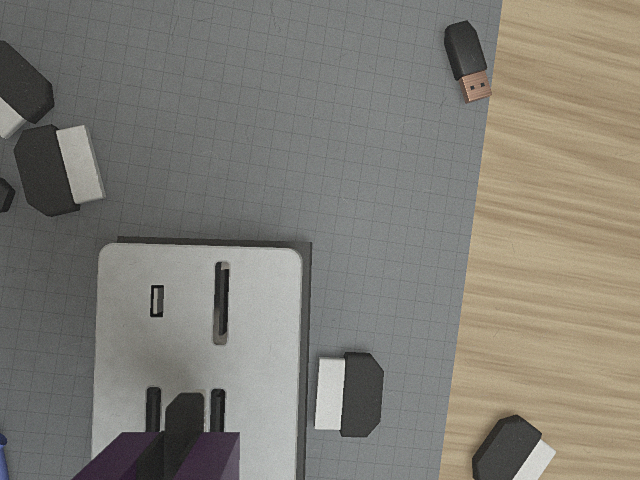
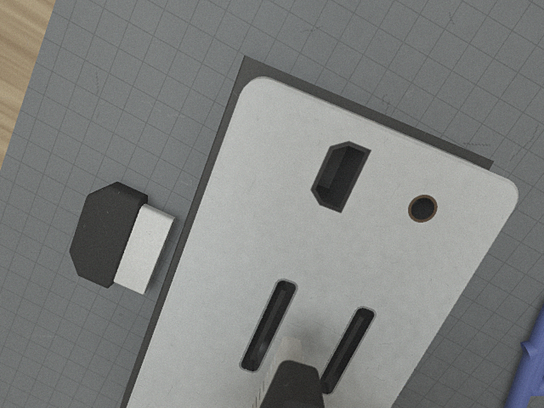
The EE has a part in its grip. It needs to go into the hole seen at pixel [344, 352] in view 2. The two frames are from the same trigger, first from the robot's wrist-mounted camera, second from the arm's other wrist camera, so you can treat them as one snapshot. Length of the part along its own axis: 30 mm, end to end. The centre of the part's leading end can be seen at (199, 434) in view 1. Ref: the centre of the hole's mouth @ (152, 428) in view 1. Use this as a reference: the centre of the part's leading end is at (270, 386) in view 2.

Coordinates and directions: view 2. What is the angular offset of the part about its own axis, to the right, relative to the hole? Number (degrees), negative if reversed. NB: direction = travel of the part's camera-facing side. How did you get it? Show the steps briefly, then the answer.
Across its leading end, its midline runs from (261, 383) to (280, 388)
Matched to the hole, that would run from (261, 383) to (279, 388)
So it's rolled about 1° to the left
Answer: -1

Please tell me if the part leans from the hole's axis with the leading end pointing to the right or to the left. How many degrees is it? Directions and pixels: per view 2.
0 degrees

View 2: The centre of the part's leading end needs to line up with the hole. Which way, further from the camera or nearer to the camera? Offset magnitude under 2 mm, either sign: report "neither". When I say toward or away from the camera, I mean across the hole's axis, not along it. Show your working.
View 2: leading end at (270, 386), hole at (344, 352)
View 1: leading end at (199, 434), hole at (152, 428)
Let g be the gap along the axis, d the offset away from view 2's camera, and s the offset to the right in view 2
s ≈ -21.3 mm
In view 2 it looks 3.5 mm out along the axis: 0.64 g + 0.76 d + 0.1 s = 3.5
In view 1 it looks 13.3 mm across the axis (right is positive): -0.95 d - 0.32 s = 13.3
Solving: g = 16.9 mm, d = -6.8 mm
Answer: Further

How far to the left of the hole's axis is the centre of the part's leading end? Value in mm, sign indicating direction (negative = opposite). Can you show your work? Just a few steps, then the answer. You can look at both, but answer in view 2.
Leading end at (270, 386), hole at (344, 352)
Gap along the axis ≈ 16.7 mm
Pushed straight in, it lands at (270, 344)
Its miss has a component of 71.9 px to the left
Scale that way ≈ 3.37 px/mm
Offset = 71.9 / 3.37 = 21.3 mm
Answer: 21.3
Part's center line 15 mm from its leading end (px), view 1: (187, 452)
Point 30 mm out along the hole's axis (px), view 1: (120, 464)
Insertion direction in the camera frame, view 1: [-0.01, 0.01, 1.00]
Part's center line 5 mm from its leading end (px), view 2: (271, 401)
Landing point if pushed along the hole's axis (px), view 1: (210, 417)

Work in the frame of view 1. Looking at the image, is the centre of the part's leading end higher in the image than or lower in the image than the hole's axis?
Higher
